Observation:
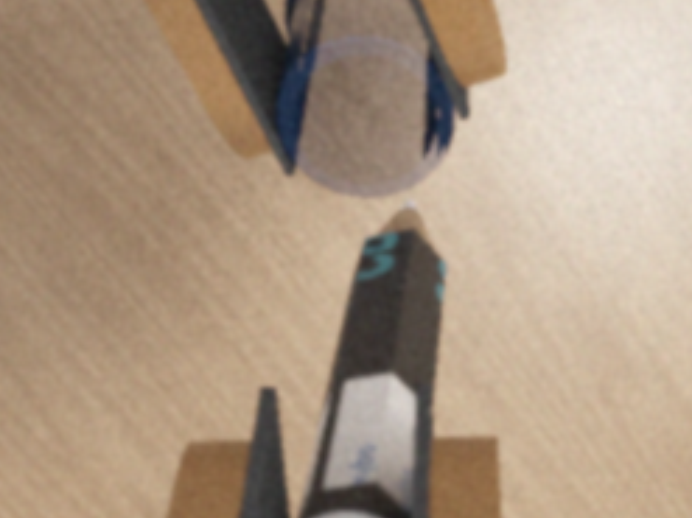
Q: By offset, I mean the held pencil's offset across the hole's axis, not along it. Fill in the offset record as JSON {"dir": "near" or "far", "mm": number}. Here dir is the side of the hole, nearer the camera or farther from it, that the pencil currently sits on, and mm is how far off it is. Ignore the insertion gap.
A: {"dir": "far", "mm": 9.2}
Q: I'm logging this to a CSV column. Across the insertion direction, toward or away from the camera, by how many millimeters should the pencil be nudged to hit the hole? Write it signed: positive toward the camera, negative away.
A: 9.2
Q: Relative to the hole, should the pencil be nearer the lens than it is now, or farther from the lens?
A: Nearer
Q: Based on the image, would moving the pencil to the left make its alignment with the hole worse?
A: No
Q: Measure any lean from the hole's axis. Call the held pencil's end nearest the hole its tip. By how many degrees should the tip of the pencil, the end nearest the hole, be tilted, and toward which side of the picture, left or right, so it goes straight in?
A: 2.7° to the left
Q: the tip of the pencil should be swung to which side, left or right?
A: left
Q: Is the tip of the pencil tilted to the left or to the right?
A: The tip is tilted to the right.
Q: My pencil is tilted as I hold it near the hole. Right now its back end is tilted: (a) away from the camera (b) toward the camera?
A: b
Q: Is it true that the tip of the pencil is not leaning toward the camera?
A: Yes
